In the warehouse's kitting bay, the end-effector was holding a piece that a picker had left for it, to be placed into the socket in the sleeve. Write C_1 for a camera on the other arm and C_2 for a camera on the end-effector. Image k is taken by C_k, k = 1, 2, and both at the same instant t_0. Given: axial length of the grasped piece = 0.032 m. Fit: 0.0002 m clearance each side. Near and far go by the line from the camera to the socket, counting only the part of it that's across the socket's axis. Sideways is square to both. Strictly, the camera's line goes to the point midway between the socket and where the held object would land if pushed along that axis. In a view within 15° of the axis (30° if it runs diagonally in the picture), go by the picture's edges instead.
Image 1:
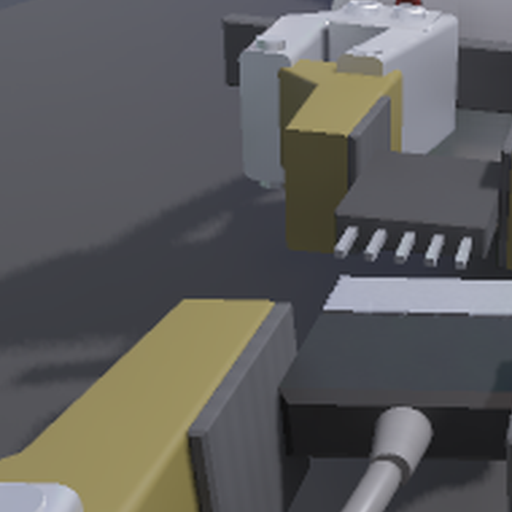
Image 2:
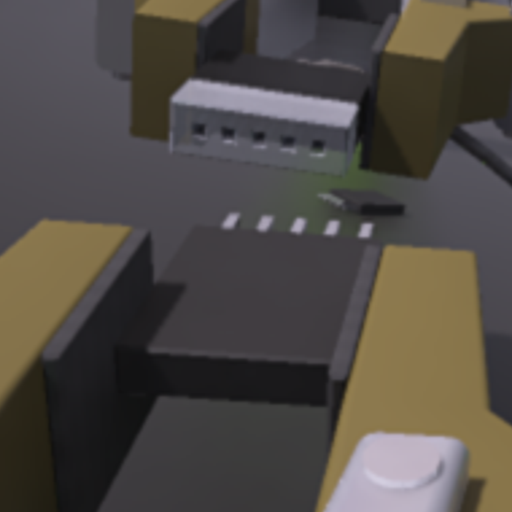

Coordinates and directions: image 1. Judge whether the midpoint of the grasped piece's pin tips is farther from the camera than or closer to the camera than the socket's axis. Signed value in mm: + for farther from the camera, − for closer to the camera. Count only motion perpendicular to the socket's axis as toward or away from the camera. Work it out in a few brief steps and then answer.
Image 1: tip at (399, 259), socket at (447, 307)
Image 2: tip at (301, 223), socket at (258, 139)
Let g be the gap along the axis, d the offset away from image 1's camera, and s the offset to the right in image 1
s ≈ -6.8 mm
In image 1 it looks 3.6 mm out along the axis: 0.46 g - 0.89 d - 0.05 s = 3.6
In image 2 it looks 5.1 mm out along the axis: 0.39 g + 0.6 d + 0.7 s = 5.1
Solving: g = 17.2 mm, d = 5.2 mm
Answer: 5.2

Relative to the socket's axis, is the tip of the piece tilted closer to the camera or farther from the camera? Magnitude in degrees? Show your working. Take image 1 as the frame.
Tip at (399, 259)
30 mm back along its center line: (440, 175)
If it were straight, that would be at (440, 175)
The difference has a component of 0.0 px closer to the camera
At about 6.6 px/mm, that's 0.0 / 6.6 = 0.0 mm
Its back end leans asin(0.0 / 30) = 0° that way
Answer: 0 deg

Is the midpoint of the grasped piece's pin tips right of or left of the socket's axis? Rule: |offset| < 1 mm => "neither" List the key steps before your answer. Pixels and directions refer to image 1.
Tip at (399, 259), socket at (447, 307)
Gap along the axis ≈ 17.3 mm
Pushed straight in, it lands at (367, 325)
Its miss has a component of 66.8 px left
Scale that way ≈ 9.84 px/mm
Offset = 66.8 / 9.84 = 6.8 mm
Answer: Left

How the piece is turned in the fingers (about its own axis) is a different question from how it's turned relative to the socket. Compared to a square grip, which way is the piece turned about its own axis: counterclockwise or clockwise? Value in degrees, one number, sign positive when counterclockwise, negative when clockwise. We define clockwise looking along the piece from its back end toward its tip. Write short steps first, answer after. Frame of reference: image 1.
Across its tip, its midline runs from (334, 253) to (463, 265)
Square in the fingers, that would run from (334, 253) to (463, 265)
So it's rolled about 0°
Answer: 0

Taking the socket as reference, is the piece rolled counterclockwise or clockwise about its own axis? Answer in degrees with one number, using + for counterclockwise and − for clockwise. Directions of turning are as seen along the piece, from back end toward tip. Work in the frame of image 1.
4

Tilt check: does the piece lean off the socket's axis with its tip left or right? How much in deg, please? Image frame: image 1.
0 deg
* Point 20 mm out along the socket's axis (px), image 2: (217, 202)
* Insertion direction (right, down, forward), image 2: [-0.01, -0.38, 0.92]
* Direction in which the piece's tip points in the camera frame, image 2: [-0.01, -0.38, 0.92]
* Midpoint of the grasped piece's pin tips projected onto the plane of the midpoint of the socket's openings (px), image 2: (327, 167)
